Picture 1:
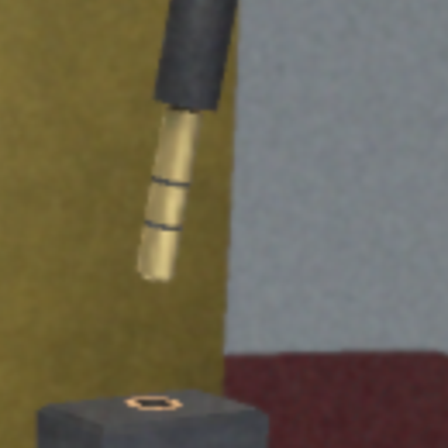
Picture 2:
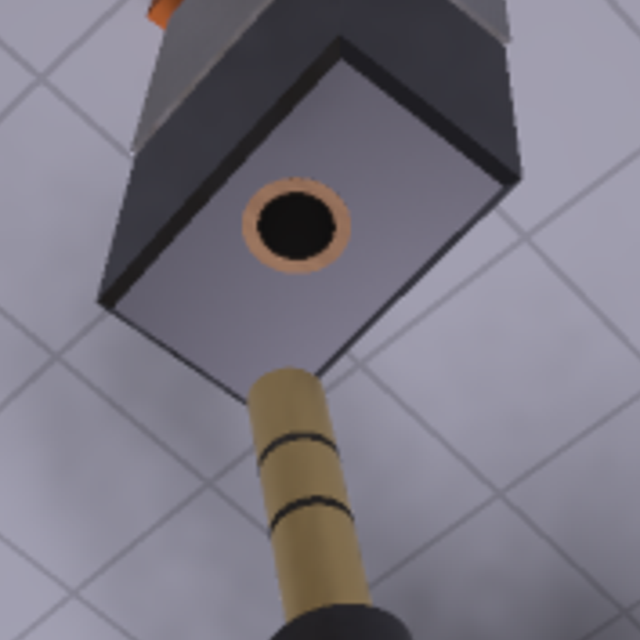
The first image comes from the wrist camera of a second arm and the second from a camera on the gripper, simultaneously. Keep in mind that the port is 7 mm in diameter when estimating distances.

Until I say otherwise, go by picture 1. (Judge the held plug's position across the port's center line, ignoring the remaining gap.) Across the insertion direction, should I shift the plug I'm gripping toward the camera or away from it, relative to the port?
I should shift it away from the camera.
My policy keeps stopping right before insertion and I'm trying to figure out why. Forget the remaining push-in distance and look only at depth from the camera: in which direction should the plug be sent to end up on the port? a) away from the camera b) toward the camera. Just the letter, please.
a
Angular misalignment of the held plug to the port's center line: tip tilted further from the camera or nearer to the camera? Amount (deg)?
8° further
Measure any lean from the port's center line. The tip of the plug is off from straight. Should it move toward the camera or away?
toward
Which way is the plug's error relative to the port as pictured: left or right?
Left
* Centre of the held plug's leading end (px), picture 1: x=153, y=277
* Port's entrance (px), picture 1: x=153, y=403
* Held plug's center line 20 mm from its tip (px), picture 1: x=174, y=163
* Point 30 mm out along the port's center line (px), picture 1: x=160, y=234
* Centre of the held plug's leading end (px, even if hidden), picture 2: x=284, y=391
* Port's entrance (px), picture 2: x=296, y=226
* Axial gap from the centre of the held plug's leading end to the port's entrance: 22.7 mm
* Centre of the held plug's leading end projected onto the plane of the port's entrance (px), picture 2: x=296, y=259
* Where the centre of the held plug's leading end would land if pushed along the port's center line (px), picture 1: x=148, y=406
